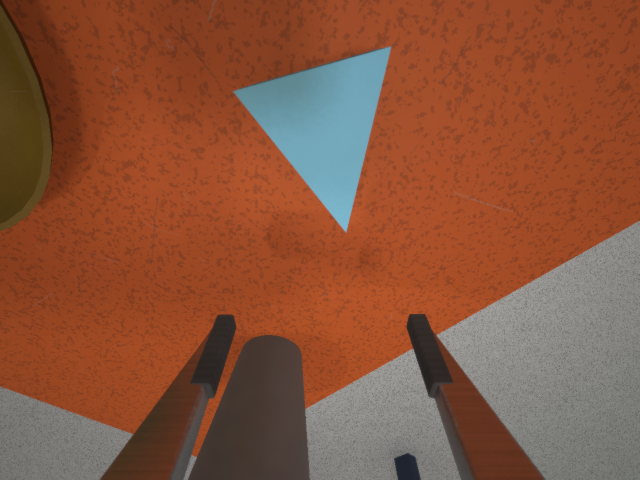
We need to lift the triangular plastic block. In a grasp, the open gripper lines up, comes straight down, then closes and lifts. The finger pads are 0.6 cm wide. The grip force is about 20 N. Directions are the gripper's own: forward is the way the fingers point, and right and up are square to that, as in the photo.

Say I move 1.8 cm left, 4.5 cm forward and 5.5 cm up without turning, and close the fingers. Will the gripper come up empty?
No

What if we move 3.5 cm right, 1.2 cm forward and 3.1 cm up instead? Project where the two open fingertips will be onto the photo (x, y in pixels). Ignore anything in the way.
(316, 245) and (498, 244)

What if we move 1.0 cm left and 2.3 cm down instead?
(223, 355) and (378, 354)

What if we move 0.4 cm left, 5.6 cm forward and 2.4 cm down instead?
(257, 279) and (372, 279)

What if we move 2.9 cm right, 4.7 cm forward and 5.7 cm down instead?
(309, 326) and (418, 326)

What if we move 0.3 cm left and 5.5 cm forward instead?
(254, 249) and (378, 248)

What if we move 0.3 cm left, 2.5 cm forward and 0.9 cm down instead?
(244, 296) and (387, 295)

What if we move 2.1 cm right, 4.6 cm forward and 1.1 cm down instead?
(294, 273) and (420, 272)
